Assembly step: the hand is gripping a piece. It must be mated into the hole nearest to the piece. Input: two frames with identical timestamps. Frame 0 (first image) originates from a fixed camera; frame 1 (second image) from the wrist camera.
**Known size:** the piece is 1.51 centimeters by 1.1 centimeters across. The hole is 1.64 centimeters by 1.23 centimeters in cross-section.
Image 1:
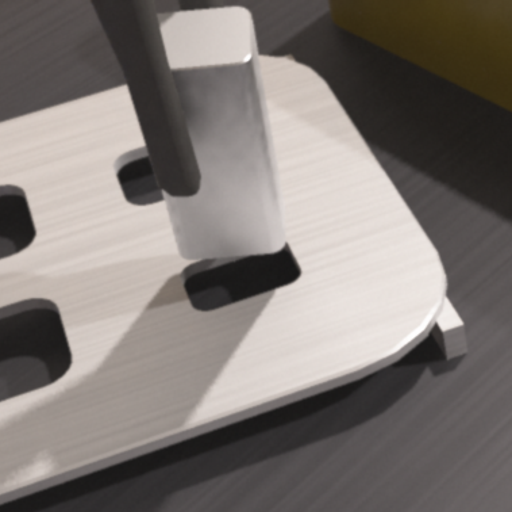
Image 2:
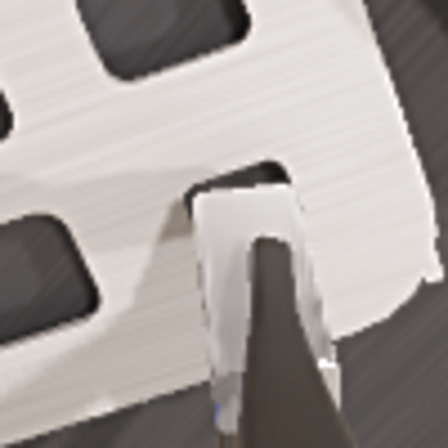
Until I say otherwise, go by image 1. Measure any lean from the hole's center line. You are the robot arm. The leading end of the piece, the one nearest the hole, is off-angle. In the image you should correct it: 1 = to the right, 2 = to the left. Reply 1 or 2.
1

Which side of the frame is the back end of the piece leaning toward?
Right

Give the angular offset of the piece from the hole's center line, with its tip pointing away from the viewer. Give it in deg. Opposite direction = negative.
12

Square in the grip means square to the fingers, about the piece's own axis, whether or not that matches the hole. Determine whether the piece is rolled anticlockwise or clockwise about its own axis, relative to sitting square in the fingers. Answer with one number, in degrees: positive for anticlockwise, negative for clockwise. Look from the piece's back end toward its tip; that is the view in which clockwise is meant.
16

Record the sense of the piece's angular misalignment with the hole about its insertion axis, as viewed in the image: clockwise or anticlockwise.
clockwise

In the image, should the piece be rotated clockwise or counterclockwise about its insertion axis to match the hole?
counterclockwise

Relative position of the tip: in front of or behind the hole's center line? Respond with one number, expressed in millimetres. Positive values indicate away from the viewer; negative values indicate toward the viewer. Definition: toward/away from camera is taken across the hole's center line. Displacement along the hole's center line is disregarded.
1.7

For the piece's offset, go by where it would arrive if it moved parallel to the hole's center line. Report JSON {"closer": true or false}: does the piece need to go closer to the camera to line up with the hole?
{"closer": true}
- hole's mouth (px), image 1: (240, 273)
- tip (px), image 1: (232, 228)
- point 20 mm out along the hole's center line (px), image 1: (209, 157)
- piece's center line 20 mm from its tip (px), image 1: (209, 124)
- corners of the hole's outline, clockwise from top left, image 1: (176, 268), (282, 233), (306, 279), (195, 316)
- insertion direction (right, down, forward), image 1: [0.13, 0.76, 0.64]
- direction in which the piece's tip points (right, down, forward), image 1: [0.05, 0.63, 0.78]
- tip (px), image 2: (245, 217)
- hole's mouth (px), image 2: (243, 206)
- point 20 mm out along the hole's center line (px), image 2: (247, 276)
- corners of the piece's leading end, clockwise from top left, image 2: (190, 192), (296, 181), (297, 240), (195, 251)
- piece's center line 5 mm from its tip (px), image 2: (249, 239)
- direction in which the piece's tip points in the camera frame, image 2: [-0.10, -0.54, 0.83]
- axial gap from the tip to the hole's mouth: 6.7 mm
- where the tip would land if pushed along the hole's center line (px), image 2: (243, 195)
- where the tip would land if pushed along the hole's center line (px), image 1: (242, 265)
